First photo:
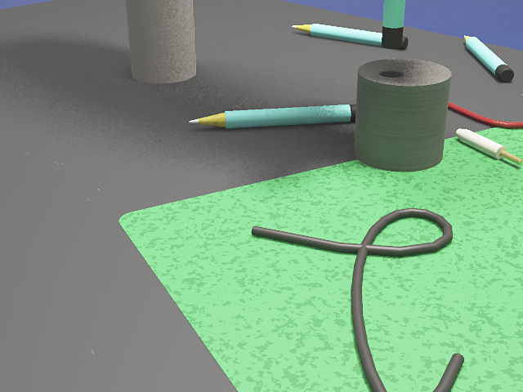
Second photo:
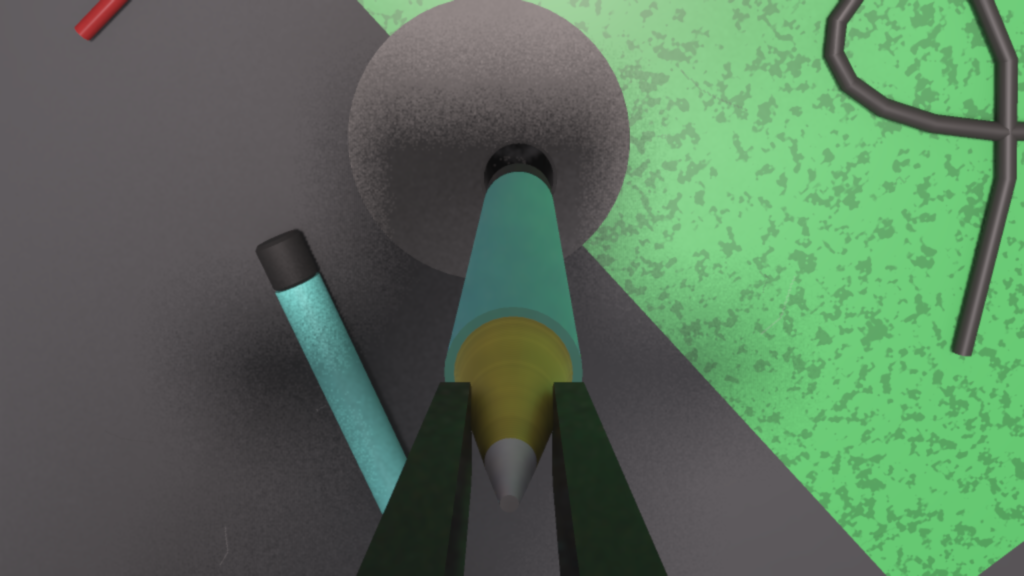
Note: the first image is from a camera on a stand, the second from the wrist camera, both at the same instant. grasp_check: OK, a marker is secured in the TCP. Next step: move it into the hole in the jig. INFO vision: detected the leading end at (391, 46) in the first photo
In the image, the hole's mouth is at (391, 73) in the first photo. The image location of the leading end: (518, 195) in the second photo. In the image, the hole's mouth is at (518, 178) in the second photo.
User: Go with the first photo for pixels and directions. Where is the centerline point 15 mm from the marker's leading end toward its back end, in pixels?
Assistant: (393, 23)
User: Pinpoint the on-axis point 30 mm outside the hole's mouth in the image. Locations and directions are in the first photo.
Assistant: (394, 27)
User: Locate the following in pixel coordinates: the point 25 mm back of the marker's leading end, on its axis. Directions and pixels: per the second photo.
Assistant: (518, 217)
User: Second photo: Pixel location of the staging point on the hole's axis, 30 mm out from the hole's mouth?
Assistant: (519, 201)
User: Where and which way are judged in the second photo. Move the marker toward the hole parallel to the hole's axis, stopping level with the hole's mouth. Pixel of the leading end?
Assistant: (518, 182)
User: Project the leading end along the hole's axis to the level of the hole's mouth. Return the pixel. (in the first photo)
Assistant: (389, 73)
